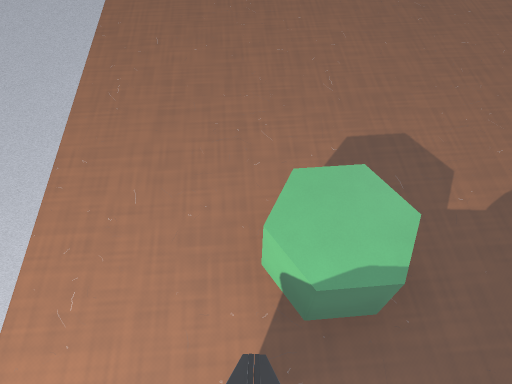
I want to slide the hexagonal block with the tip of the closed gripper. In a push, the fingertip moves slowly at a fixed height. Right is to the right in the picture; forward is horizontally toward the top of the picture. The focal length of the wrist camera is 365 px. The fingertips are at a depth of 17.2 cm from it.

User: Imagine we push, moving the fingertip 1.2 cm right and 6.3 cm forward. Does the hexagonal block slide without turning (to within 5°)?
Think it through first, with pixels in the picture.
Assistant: The push goes from (253, 370) to (275, 249).
In the picture, it goes mostly up.
The center of mass is at (334, 241). Projected to the push's height, it's at (331, 251).
The push's line passes left of the center of mass.
Pushing up, left of the center of mass, turns it clockwise.
Answer: No.

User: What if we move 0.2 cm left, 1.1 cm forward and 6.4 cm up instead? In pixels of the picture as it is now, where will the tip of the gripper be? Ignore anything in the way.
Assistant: (249, 302)

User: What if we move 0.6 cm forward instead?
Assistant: (253, 357)
